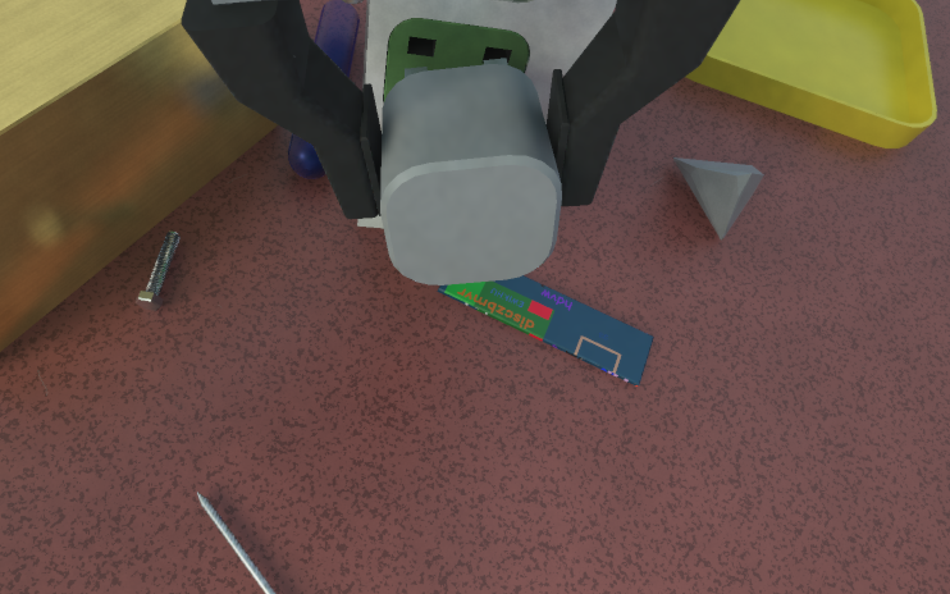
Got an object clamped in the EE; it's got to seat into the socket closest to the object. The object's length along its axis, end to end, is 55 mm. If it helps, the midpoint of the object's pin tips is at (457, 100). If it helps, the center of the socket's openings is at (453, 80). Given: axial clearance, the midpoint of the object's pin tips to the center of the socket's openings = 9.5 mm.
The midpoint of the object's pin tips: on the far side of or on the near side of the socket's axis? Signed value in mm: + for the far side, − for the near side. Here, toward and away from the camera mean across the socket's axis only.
-0.5

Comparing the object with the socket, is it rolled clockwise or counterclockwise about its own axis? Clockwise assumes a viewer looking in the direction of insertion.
Counterclockwise

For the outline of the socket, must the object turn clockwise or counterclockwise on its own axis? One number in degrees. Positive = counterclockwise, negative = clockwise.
-13

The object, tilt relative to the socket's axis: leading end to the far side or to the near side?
Far side

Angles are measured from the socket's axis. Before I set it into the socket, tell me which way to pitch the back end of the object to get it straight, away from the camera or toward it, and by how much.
Away from the camera by 9°

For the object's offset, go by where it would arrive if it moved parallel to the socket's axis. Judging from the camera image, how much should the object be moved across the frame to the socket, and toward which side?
0.9 mm toward the left

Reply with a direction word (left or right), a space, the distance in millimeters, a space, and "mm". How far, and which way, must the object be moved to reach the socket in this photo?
left 0.9 mm

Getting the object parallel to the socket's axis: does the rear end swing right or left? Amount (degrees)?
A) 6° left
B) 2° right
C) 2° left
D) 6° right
C

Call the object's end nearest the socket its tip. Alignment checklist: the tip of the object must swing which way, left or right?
right

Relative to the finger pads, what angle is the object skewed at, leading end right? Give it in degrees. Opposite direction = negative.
-3

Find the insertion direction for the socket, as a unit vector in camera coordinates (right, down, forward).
[0.00, -0.90, 0.44]

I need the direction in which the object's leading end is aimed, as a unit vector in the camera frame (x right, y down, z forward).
[-0.04, -0.81, 0.58]

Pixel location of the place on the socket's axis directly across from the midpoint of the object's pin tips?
(454, 102)

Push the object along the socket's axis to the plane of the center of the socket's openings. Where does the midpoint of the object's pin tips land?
(456, 78)
